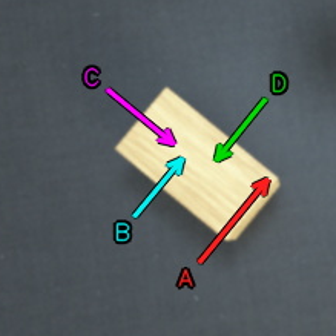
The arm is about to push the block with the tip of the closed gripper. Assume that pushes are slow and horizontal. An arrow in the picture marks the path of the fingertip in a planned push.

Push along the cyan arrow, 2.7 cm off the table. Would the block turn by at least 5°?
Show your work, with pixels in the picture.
The push goes from (135, 215) to (181, 159).
In the picture, it goes mostly up.
The center of mass is at (202, 167).
The push's line passes left of the center of mass.
Pushing up, left of the center of mass, turns it clockwise.
Answer: Yes
